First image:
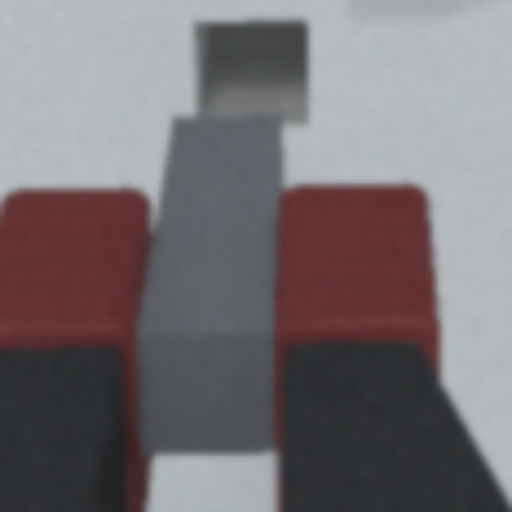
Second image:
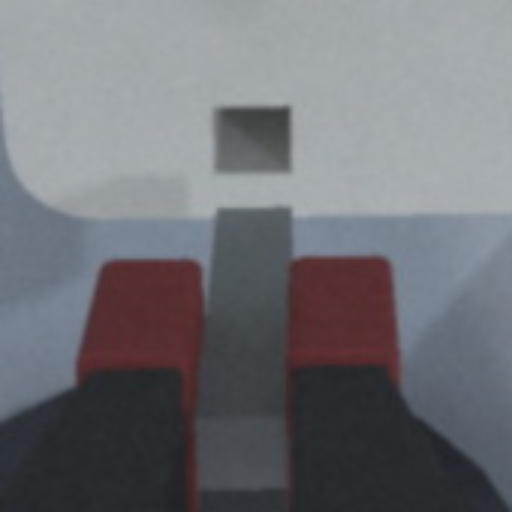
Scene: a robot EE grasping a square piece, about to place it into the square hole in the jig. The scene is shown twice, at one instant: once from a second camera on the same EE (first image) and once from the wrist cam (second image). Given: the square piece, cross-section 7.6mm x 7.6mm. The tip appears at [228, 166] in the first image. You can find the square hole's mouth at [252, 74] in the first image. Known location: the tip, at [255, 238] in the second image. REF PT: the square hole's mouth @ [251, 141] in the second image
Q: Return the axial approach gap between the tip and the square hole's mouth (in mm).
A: 18.0 mm
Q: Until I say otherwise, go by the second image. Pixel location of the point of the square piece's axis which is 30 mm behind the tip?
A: [242, 449]
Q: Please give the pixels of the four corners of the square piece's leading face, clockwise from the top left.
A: [216, 207], [292, 206], [293, 269], [219, 270]
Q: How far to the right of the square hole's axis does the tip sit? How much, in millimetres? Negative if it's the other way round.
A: 1.1
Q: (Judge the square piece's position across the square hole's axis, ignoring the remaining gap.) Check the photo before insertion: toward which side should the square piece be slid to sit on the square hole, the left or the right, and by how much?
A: The left, 1.1 mm
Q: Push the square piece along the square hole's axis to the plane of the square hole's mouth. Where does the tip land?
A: [261, 145]
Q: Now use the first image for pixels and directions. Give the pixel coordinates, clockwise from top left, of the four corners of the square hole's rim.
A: [194, 22], [307, 20], [309, 125], [197, 127]
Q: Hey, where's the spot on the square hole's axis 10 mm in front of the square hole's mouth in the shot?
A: [248, 126]
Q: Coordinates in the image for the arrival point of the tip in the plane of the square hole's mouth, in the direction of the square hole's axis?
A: [238, 68]
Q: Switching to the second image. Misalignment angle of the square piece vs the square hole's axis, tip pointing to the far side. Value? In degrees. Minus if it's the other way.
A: 0
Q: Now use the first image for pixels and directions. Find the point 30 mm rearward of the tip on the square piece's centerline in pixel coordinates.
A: [207, 390]
